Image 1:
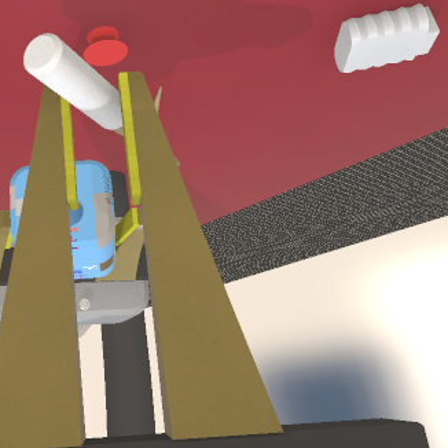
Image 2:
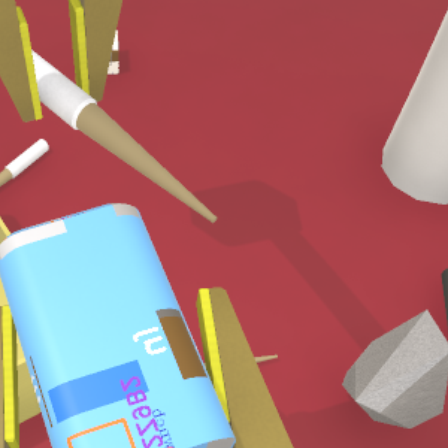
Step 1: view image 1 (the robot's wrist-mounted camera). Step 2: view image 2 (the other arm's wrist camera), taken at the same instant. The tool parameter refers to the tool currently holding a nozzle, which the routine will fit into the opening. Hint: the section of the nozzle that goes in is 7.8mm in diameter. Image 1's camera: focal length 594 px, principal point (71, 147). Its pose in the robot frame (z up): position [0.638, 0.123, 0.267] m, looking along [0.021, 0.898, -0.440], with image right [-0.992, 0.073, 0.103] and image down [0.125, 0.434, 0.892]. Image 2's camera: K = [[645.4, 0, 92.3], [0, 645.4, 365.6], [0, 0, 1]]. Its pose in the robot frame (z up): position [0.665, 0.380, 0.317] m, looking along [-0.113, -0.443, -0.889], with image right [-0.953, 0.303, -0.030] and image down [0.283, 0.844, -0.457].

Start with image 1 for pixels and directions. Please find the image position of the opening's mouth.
(67, 210)
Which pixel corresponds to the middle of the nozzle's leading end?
(177, 163)
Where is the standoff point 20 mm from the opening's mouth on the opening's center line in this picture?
(62, 190)
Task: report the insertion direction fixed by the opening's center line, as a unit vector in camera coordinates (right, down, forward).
[0.07, 0.37, 0.93]
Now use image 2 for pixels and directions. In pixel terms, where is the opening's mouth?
(75, 240)
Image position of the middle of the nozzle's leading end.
(214, 220)
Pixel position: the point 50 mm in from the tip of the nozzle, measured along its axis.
(74, 106)
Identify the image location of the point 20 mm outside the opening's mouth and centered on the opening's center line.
(49, 171)
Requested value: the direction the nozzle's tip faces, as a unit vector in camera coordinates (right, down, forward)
[0.68, 0.67, -0.31]
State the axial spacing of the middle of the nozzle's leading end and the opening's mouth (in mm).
1.9 mm
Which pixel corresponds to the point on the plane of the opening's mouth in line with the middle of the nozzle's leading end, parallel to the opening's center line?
(217, 226)
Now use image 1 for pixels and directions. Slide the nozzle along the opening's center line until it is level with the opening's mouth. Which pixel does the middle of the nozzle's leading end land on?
(177, 166)
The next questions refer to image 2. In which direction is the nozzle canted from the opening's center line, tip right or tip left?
right
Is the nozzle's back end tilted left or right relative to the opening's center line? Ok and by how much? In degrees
left, 24.0°
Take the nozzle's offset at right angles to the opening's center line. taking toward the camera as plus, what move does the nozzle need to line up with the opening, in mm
+19.8 mm
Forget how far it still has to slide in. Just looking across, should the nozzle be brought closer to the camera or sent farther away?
closer
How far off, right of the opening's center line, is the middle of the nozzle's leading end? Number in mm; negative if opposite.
30.6
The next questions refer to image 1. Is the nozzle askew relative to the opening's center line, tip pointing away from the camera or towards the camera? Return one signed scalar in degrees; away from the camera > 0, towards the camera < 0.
4.3
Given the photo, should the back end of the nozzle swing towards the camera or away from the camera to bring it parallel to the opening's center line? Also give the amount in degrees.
away, 4.3°
